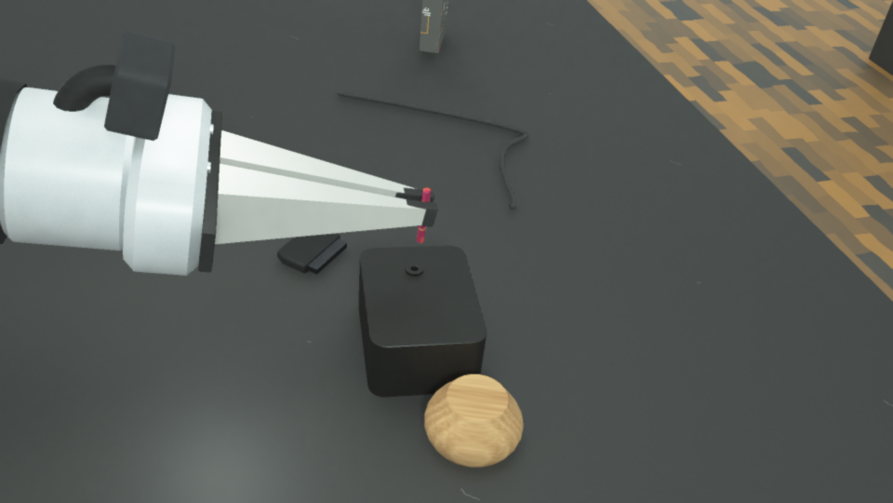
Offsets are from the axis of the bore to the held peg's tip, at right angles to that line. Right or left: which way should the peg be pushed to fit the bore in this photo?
It should be pushed to the left.

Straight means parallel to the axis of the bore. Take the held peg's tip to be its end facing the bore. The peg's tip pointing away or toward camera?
away

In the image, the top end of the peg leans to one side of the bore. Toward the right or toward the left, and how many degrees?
Toward the right, 2°
